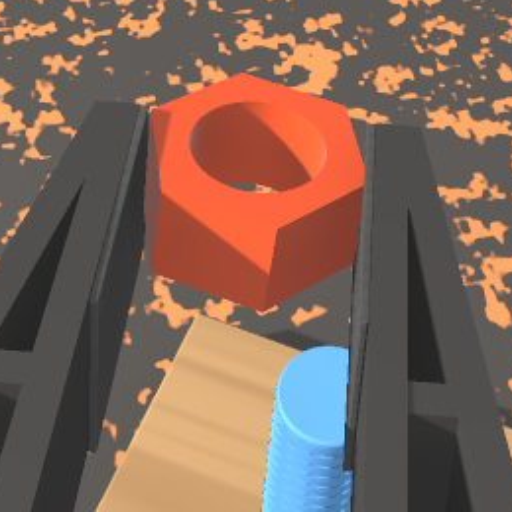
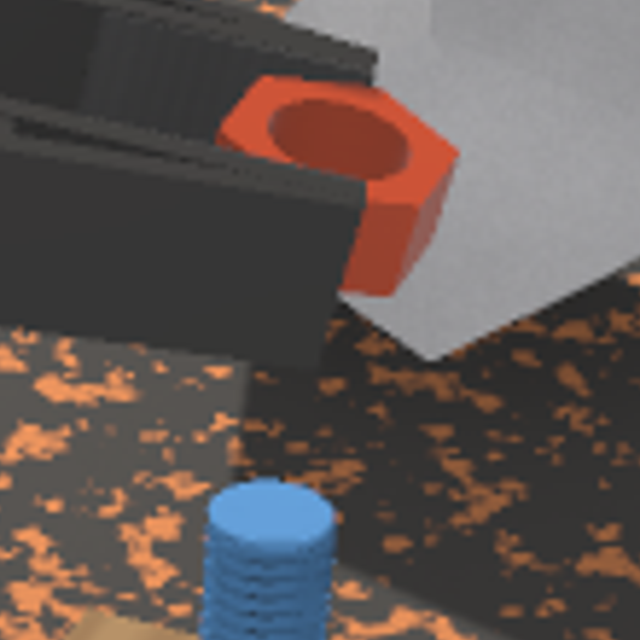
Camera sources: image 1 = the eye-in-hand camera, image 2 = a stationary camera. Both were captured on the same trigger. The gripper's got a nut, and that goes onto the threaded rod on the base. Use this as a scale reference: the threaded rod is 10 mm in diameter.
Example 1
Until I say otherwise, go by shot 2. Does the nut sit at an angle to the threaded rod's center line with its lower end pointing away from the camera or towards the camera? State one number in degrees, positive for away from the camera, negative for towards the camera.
2.7
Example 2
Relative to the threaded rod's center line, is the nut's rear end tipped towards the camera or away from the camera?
Towards
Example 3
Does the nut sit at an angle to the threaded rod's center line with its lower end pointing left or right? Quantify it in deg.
10.1° left
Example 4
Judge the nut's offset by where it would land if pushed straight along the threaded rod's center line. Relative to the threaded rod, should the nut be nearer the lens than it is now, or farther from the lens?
Nearer
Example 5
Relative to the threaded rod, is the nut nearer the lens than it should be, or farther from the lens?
Farther
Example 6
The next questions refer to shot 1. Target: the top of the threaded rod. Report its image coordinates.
(331, 392)
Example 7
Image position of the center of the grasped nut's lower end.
(245, 228)
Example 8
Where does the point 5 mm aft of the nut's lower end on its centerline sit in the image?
(252, 180)
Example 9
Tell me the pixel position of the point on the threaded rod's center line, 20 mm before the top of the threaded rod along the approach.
(353, 248)
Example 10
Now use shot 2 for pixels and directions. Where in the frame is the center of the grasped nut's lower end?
(312, 233)
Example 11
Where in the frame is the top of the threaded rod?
(272, 512)
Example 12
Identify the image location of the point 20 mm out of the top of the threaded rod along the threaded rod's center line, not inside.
(289, 285)
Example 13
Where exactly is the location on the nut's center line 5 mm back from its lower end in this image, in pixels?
(328, 178)
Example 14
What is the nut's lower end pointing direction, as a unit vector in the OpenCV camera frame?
[-0.12, 0.78, 0.61]
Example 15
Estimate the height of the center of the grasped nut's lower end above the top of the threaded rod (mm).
19.6
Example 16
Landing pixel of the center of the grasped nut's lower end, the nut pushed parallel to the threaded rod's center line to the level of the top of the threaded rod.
(294, 452)
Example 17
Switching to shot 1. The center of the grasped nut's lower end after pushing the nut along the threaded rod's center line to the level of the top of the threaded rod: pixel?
(232, 370)
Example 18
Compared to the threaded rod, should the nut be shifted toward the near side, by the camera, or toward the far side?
Toward the near side, 1.1 mm.
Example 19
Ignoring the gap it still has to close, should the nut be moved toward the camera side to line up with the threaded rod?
Yes
